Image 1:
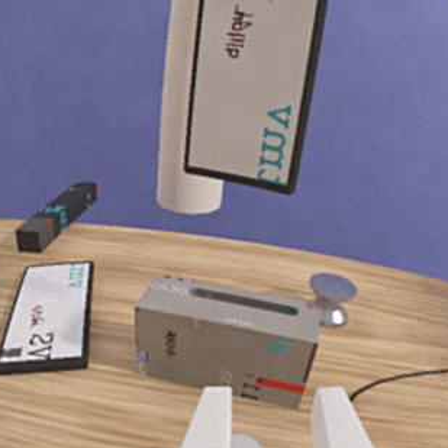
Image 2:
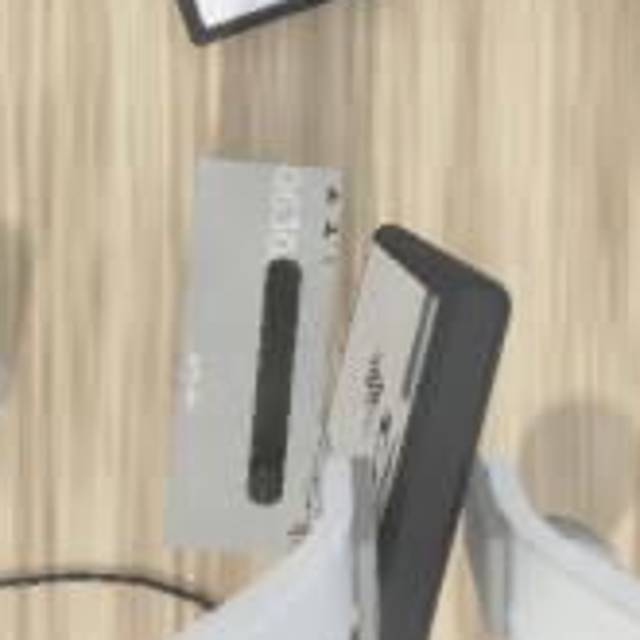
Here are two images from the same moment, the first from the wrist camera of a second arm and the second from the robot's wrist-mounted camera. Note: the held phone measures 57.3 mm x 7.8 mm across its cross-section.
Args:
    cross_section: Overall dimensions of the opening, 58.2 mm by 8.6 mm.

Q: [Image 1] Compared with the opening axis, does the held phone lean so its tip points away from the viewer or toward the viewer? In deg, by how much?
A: toward, 1°
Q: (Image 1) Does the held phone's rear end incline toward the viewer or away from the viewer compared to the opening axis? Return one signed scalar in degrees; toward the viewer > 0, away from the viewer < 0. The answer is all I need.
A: -1
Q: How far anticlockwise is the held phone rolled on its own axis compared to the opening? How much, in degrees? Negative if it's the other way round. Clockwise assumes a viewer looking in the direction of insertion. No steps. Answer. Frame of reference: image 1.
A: -9
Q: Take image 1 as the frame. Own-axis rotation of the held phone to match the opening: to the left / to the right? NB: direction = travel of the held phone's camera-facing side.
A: right
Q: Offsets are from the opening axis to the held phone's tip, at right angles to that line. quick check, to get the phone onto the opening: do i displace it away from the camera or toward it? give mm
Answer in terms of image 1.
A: toward the camera, 18 mm
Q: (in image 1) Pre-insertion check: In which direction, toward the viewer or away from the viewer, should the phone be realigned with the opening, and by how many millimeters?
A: Toward the viewer, 18 mm
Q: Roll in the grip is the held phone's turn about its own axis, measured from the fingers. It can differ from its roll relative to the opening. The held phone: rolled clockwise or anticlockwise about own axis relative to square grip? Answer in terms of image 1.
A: clockwise
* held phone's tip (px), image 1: (237, 182)
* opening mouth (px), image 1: (243, 301)
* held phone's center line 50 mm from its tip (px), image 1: (250, 82)
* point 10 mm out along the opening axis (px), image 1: (245, 284)
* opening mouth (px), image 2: (274, 382)
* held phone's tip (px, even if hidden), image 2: (358, 368)
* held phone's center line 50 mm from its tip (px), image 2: (376, 415)
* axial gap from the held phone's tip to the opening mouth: 57 mm
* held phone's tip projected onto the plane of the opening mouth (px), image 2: (347, 334)
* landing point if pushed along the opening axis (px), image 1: (225, 281)
